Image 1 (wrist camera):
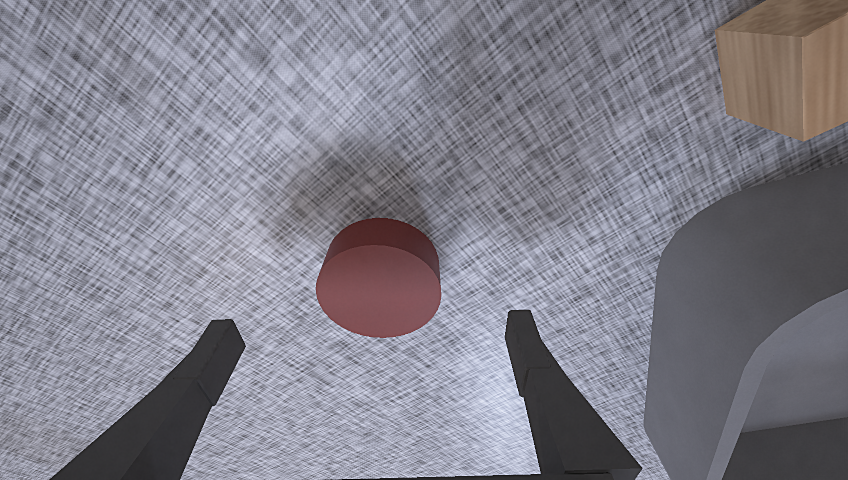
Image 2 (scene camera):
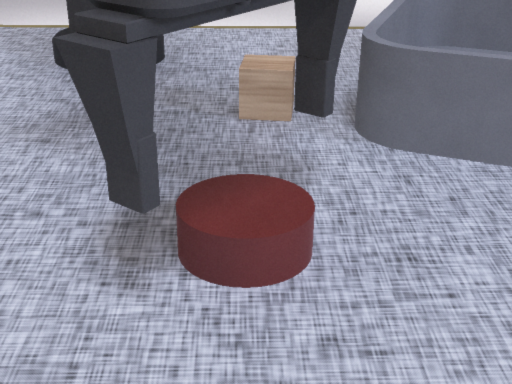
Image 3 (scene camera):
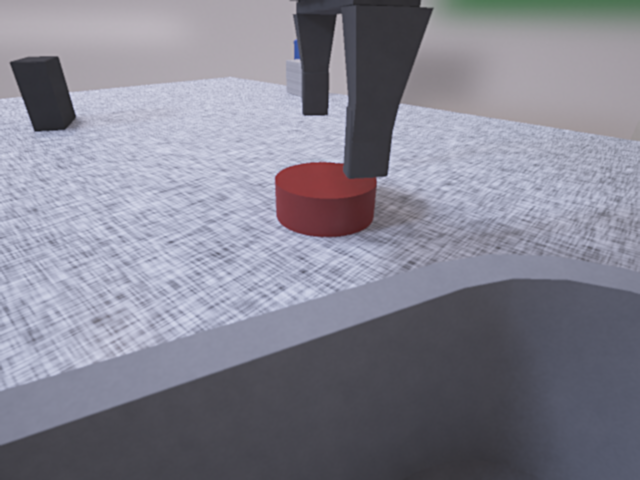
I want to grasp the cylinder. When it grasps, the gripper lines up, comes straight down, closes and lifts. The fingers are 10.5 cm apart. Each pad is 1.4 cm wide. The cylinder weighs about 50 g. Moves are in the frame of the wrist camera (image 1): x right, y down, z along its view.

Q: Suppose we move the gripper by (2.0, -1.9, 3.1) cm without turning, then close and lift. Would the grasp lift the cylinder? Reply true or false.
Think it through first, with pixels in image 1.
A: Open fingertips: (315, 276) and (531, 269)
Their height above the table: 0.8 cm
Way in: clear.
The fingers overlap it by 1.4 cm from their tips.
Width at the pads: 5.6 cm
Once gripped, the pads press on it head-on.
Weight: about 50 g
Center of mass: (381, 280), 0.1 cm horizontally from the middle of where it's gripped
The pads can hold that.
Answer: true
